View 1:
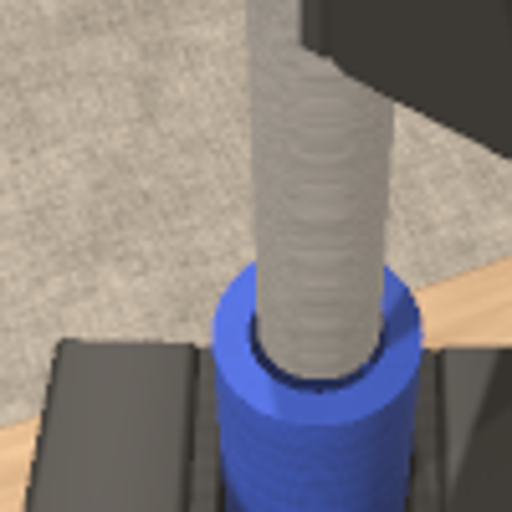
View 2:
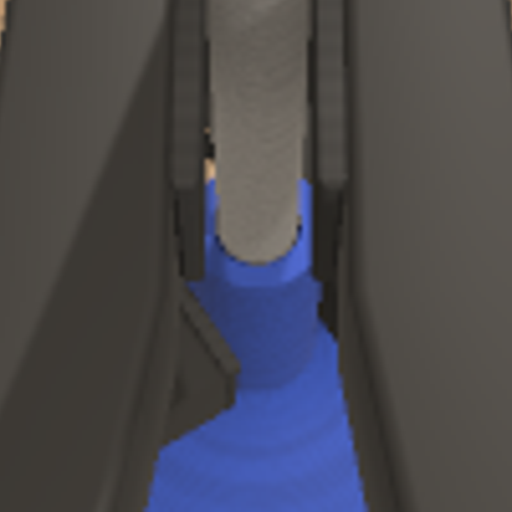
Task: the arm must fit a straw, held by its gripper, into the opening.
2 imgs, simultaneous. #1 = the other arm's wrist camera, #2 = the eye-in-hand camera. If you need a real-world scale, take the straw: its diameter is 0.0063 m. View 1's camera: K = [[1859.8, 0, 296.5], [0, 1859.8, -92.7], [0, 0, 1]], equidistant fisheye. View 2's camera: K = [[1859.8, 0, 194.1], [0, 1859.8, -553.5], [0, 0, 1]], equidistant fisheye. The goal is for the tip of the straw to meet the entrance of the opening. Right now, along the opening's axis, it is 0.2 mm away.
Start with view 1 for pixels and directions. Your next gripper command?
It's lined up and straight, so push it straight in.
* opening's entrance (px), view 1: [317, 332]
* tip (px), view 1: [319, 326]
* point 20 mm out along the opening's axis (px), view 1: [321, 98]
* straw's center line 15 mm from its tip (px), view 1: [321, 158]
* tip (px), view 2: [258, 226]
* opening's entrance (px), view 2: [256, 224]
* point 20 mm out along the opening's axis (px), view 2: [257, 123]
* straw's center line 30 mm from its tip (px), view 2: [258, 64]
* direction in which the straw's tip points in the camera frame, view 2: [0.03, 0.70, 0.71]
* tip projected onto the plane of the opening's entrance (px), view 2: [258, 227]
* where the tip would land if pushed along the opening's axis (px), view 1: [319, 327]
